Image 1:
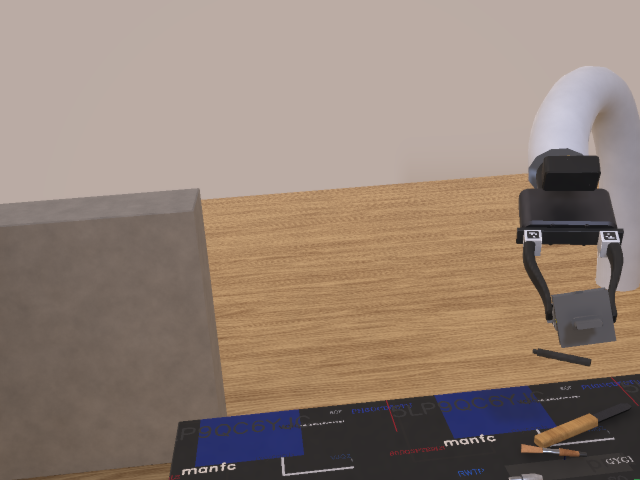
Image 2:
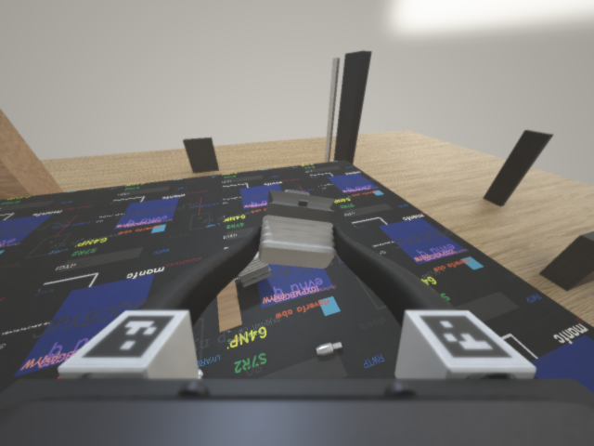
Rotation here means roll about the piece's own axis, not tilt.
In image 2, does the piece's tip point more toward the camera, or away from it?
Away
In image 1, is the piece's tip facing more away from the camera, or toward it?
Toward
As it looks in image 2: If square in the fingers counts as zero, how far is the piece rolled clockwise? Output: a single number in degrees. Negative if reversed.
11
